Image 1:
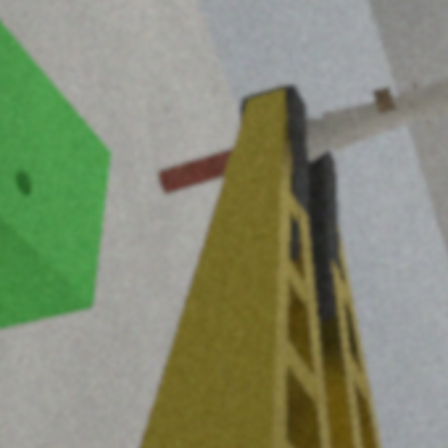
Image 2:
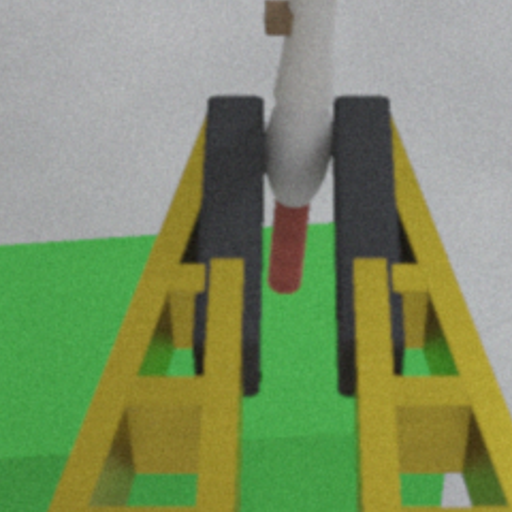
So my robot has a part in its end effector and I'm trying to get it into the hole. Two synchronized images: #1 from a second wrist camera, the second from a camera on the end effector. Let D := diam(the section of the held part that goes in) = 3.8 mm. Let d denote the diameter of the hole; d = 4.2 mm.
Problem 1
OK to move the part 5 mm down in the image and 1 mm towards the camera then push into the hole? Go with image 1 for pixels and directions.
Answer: No. That move goes the wrong way. Tilt the part's rear end 2° down in the image and 9° towards the camera, pivoting on its tip. Shift the part 5 mm up in the image and 1 mm towards the camera. Then slide it straight in.
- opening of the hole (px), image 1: (23, 182)
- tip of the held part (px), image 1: (162, 182)
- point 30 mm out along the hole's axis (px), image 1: (202, 134)
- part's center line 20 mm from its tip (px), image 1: (290, 143)
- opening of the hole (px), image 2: (245, 376)
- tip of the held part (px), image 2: (284, 283)
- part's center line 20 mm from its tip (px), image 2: (298, 140)
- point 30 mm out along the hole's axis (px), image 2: (238, 213)
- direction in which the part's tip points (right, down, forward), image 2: [-0.08, 0.80, 0.59]
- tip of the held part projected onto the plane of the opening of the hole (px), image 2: (285, 394)
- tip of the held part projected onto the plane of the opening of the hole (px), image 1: (37, 215)

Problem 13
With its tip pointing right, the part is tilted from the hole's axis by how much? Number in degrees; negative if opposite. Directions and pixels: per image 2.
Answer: -5

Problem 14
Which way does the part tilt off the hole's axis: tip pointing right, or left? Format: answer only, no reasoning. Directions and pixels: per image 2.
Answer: left
